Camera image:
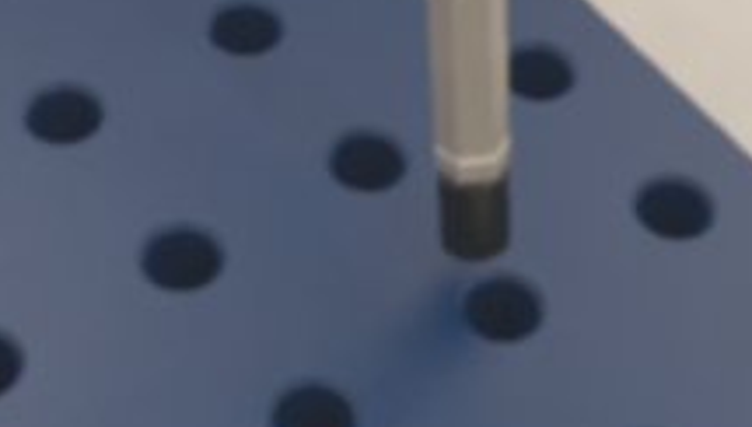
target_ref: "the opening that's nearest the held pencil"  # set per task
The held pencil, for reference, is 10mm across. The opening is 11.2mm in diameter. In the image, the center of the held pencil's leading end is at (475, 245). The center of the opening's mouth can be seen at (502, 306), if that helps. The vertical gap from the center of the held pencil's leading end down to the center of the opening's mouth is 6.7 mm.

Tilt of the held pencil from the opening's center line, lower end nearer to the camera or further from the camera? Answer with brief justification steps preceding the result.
If it were straight, the held pencil would be seen about 39° from end-on
It's seen about 54° from end-on
Its top leans 54 - 39 = 15° further from the camera, so its lower end points nearer to the camera
Final answer: nearer

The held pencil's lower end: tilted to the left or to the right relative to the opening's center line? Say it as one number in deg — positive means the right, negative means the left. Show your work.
Lower end at (475, 245)
30 mm back along its center line: (468, 60)
If it were straight, that would be at (496, 99)
The difference has a component of 34.7 px to the left
At about 7.74 px/mm, that's 34.7 / 7.74 = 4.5 mm
Its top leans asin(4.5 / 30) = 9° that way, so its lower end points to the right
Final answer: 9

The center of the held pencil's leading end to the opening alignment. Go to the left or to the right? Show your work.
Lower end at (475, 245), opening at (502, 306)
Gap along the axis ≈ 6.7 mm
Pushed straight in, it lands at (471, 274)
Its miss has a component of 35.5 px to the left
Scale that way ≈ 6.94 px/mm
Offset = 35.5 / 6.94 = 5.1 mm
Final answer: right

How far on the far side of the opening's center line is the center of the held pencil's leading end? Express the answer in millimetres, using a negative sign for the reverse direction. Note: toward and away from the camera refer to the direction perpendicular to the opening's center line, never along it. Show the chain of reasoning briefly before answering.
Lower end at (475, 245), opening at (502, 306)
Gap along the axis ≈ 6.7 mm
Pushed straight in, it lands at (471, 274)
Its miss has a component of 26.6 px further from the camera
Scale that way ≈ 5.54 px/mm
Offset = 26.6 / 5.54 = 4.8 mm
Final answer: 4.8
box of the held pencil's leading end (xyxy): [447, 229, 503, 262]
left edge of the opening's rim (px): (463, 300)
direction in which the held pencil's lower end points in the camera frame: [0.05, 0.74, 0.67]
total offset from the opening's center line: 7.0 mm
